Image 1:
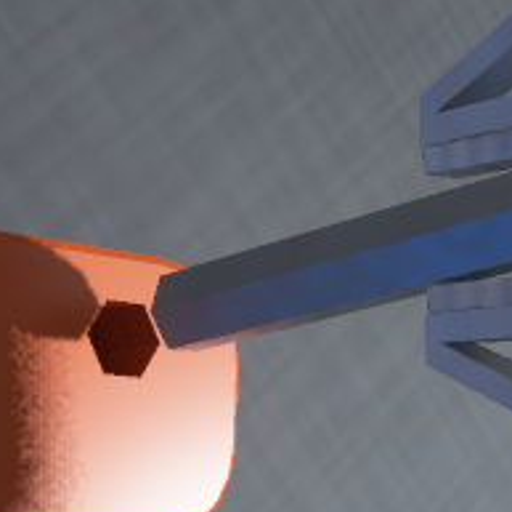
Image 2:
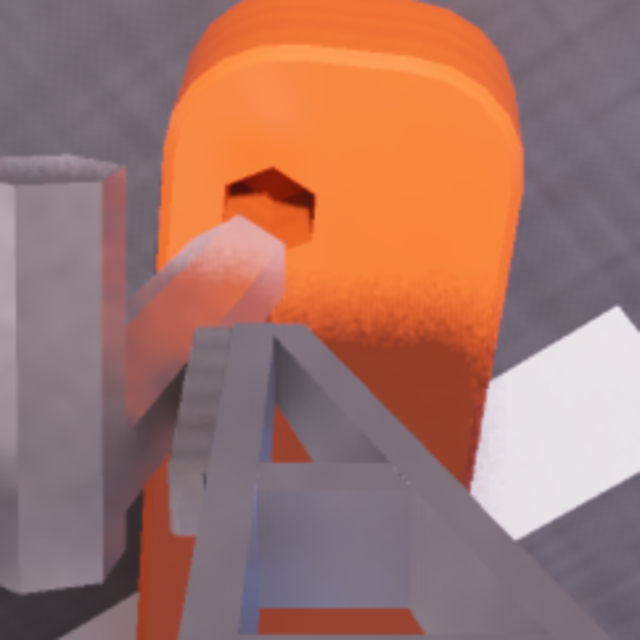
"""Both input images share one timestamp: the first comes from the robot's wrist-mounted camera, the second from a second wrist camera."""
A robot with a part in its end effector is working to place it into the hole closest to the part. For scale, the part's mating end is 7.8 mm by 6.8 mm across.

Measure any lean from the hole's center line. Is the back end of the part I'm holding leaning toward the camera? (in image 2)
Yes.
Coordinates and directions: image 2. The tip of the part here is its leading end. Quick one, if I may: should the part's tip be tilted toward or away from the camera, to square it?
Toward
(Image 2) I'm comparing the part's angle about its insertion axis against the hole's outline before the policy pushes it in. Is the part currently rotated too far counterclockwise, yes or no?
Yes.
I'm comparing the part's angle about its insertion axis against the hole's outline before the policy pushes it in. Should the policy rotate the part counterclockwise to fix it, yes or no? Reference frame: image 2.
No.
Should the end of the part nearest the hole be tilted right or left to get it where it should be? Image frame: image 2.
left
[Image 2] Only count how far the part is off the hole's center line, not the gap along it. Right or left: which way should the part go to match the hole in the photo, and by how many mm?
Right, 1 mm
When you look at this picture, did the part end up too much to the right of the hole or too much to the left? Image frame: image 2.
left
